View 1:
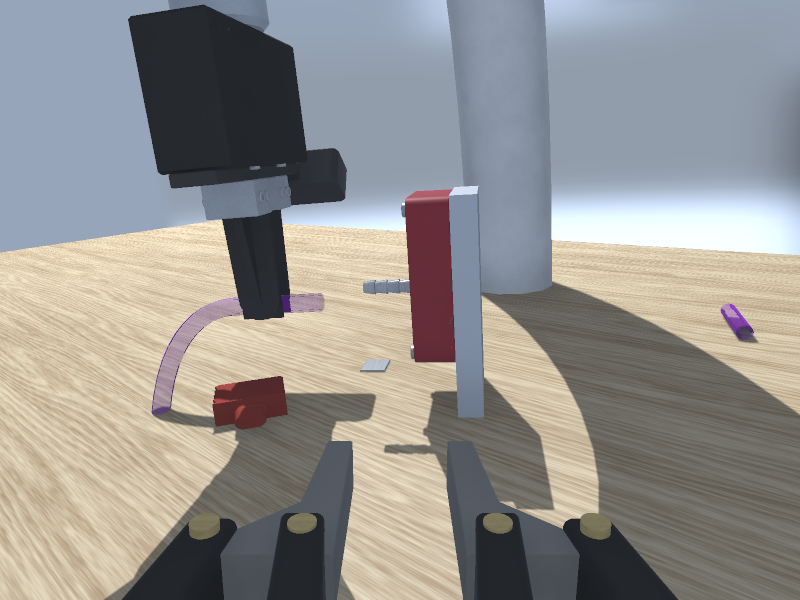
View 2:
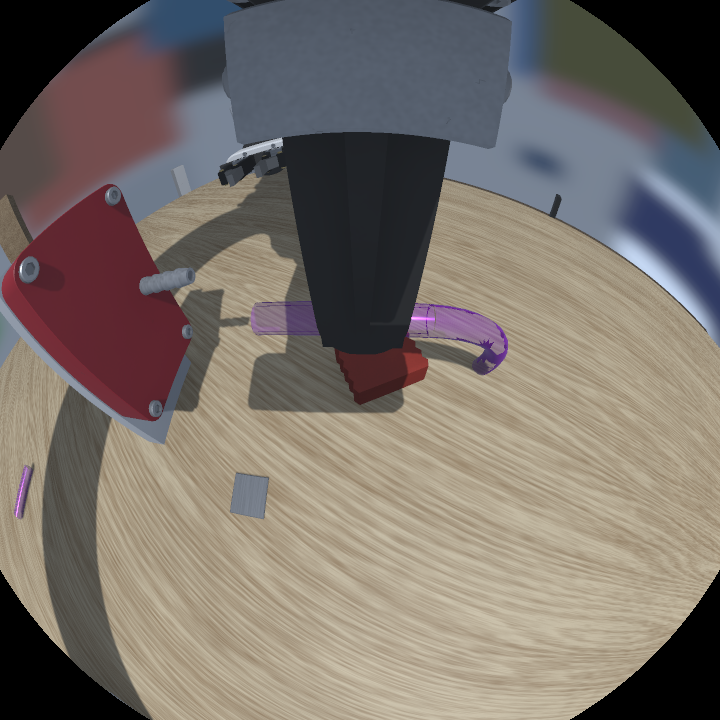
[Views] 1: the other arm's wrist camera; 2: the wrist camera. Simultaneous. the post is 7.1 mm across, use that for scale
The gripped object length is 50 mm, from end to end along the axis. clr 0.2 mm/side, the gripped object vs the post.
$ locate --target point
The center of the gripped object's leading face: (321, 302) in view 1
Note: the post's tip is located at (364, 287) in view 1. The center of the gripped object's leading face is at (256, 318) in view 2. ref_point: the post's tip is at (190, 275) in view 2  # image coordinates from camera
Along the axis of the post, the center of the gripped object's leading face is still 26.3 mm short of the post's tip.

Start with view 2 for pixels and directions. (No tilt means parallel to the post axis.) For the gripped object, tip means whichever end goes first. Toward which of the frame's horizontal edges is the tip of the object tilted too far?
Toward the top edge
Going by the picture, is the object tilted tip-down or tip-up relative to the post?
tip-up
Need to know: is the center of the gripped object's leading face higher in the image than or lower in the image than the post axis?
lower
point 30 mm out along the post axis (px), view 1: (305, 289)
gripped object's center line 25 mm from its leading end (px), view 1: (277, 304)
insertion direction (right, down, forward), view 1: [0.99, -0.03, -0.15]
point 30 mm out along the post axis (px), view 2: (269, 263)
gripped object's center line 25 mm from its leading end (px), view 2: (340, 318)
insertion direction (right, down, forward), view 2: [-1.00, 0.02, 0.02]
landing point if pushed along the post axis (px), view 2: (188, 324)
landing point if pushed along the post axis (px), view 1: (370, 300)
